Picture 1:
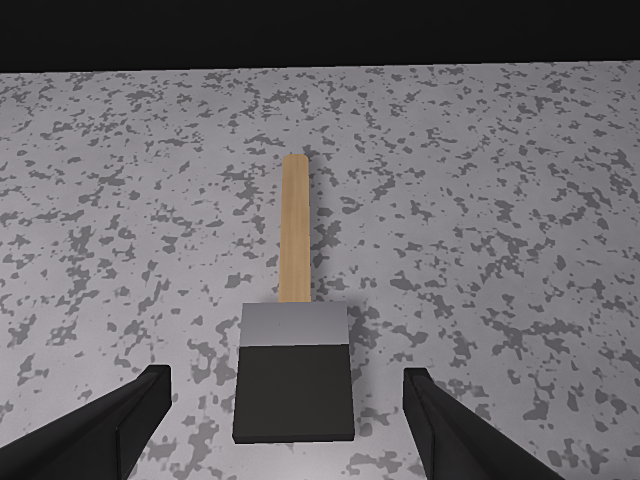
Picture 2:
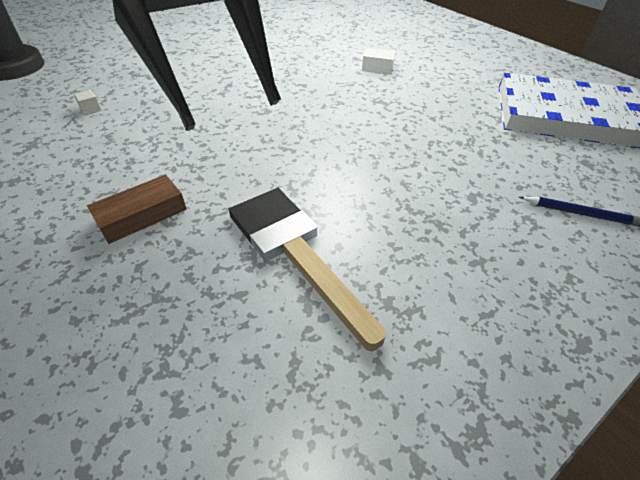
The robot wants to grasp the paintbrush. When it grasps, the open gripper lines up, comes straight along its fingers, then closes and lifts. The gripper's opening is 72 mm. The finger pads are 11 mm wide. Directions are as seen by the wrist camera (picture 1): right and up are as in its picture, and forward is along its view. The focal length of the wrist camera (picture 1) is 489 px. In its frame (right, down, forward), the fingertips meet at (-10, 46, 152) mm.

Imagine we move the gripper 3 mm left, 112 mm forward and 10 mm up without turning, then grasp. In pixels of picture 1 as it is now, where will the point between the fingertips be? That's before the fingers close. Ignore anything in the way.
(295, 306)

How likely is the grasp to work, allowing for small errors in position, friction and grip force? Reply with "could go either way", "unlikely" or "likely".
could go either way

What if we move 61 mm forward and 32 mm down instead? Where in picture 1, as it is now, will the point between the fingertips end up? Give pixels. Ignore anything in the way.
(296, 419)

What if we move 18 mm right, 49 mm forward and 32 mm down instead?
(339, 427)

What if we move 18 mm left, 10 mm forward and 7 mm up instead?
(236, 356)
